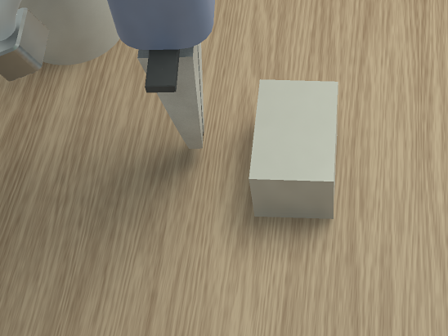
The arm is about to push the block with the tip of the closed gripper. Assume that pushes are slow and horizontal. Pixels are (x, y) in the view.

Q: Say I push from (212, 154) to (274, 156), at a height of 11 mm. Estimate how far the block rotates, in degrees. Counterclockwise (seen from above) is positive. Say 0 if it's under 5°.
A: 0
